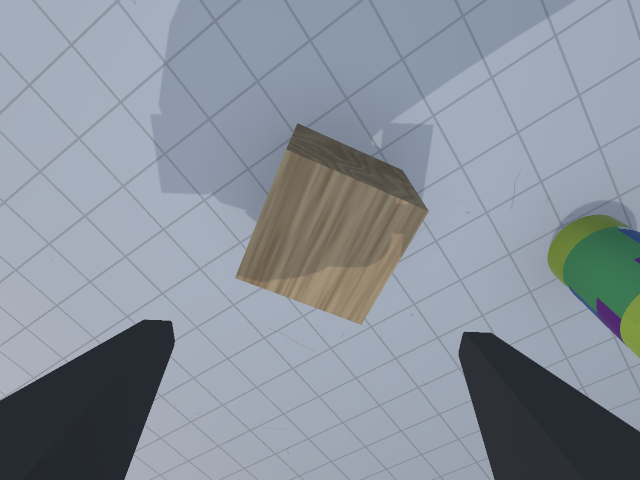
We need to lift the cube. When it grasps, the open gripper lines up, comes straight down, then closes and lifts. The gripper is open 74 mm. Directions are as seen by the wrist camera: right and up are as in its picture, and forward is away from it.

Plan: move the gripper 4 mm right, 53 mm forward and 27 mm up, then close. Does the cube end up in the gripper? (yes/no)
yes
